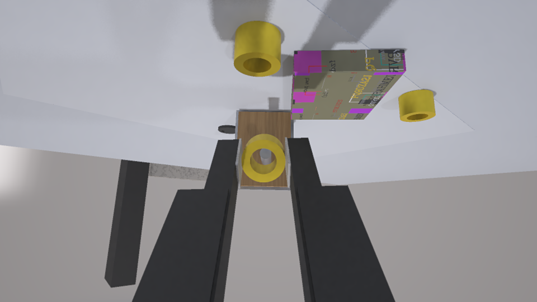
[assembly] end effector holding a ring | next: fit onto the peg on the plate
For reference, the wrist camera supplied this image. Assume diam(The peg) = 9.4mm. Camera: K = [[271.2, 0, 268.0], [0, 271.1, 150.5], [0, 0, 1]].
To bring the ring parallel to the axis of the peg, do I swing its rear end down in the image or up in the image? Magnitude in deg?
27° up
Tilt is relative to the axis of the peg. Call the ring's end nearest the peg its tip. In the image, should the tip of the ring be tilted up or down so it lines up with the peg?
down
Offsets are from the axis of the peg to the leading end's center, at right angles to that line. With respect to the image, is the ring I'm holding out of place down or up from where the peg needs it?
down
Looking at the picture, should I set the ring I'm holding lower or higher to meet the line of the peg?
higher
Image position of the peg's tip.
(265, 153)
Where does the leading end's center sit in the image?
(264, 153)
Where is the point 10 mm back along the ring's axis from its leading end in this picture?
(263, 157)
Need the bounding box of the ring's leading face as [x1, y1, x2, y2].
[244, 133, 284, 172]
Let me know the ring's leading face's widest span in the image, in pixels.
40
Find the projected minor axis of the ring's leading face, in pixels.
38
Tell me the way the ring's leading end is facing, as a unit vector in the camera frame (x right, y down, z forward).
[0.02, -0.25, 0.97]
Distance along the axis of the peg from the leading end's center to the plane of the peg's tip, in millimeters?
Can't tell exactly from nearly end-on: probably 34 to 56 mm. A side view would help.
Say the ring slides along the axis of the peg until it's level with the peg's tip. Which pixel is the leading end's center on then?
(266, 164)
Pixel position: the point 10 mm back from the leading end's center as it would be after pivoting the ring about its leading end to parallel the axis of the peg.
(263, 150)
